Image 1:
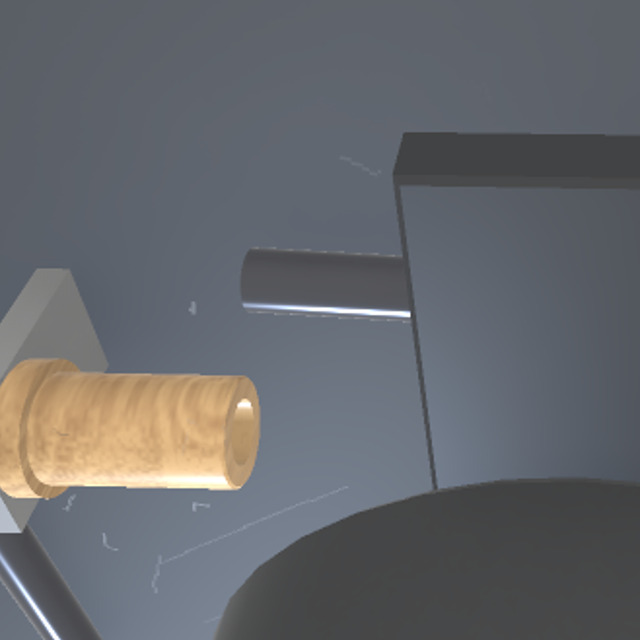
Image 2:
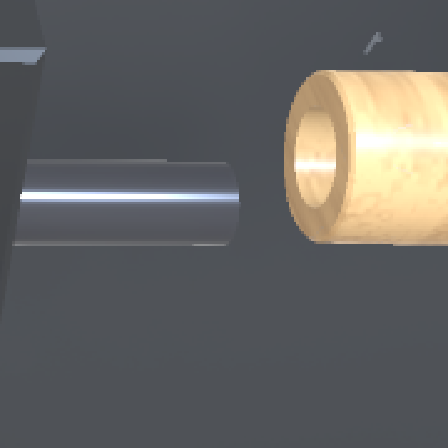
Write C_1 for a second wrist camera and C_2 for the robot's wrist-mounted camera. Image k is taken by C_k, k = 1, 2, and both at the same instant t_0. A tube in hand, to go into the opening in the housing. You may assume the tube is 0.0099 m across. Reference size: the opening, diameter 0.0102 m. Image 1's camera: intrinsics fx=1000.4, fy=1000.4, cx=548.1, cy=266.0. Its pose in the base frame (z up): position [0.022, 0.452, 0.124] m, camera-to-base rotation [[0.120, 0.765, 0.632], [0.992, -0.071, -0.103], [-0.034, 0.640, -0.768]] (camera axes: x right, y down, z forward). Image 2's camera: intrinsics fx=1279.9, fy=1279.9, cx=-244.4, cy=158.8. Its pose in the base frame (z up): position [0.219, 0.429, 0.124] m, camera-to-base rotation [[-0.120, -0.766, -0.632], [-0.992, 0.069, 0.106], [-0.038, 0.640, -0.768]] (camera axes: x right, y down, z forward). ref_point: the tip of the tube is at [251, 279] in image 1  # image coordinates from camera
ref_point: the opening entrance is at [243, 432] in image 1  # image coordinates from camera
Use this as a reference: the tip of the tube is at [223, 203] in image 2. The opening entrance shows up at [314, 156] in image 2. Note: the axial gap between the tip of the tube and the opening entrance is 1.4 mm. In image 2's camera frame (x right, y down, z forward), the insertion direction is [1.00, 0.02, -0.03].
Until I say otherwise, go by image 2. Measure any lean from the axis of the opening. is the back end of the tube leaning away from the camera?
no
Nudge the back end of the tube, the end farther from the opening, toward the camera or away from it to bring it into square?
Away from it
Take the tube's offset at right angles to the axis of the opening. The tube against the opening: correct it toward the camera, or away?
toward the camera
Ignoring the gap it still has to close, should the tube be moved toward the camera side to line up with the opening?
Yes
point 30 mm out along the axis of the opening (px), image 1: [438, 436]
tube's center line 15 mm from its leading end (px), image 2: [95, 202]
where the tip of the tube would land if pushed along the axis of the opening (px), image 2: [235, 204]
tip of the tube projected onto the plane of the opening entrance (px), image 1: [242, 279]
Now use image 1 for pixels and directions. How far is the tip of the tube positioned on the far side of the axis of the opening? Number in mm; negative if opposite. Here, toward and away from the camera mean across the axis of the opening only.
-3.5
